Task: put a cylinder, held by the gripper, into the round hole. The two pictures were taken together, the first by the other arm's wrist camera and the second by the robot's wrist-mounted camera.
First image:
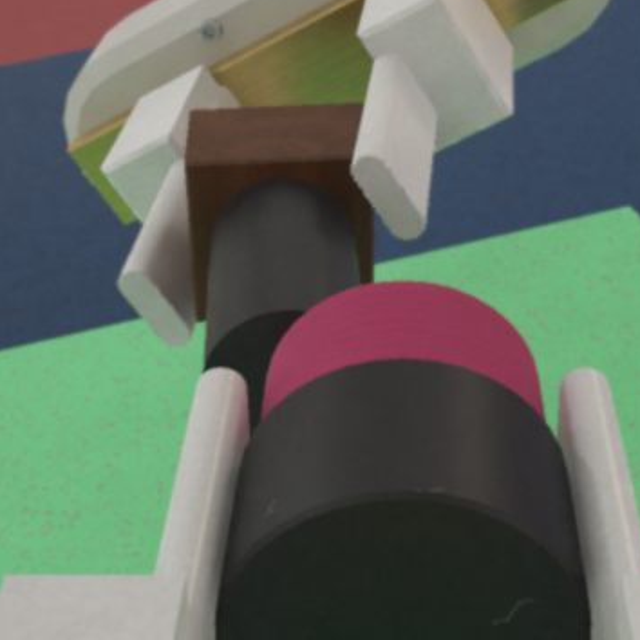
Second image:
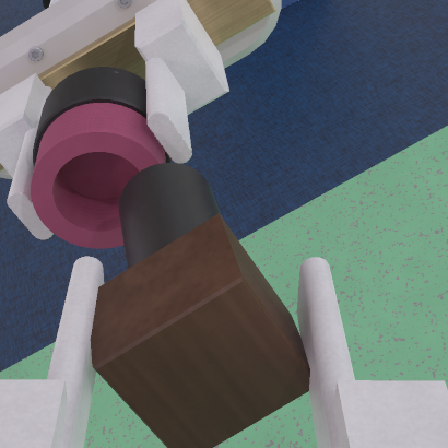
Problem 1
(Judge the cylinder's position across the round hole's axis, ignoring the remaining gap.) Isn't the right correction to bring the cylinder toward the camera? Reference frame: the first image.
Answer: Yes
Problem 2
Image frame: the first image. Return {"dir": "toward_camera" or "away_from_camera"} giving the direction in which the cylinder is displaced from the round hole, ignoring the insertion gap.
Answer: {"dir": "away_from_camera"}
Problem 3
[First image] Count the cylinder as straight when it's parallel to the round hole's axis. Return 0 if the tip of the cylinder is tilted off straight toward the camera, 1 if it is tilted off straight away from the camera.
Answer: 0
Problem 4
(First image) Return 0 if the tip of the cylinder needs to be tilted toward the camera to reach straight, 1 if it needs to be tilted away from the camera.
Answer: 1
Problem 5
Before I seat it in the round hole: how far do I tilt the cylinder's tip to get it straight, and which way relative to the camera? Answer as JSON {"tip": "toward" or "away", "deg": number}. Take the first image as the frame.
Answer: {"tip": "away", "deg": 2.0}
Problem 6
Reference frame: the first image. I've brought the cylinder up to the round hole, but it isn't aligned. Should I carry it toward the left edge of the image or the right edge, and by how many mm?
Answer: The right edge, 14 mm
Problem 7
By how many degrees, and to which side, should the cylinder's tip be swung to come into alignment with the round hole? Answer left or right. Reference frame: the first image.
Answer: 5.7 degrees, left
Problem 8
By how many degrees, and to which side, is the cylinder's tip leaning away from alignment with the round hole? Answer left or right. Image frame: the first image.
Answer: 5.7 degrees, right
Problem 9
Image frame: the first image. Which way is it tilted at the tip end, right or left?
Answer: right
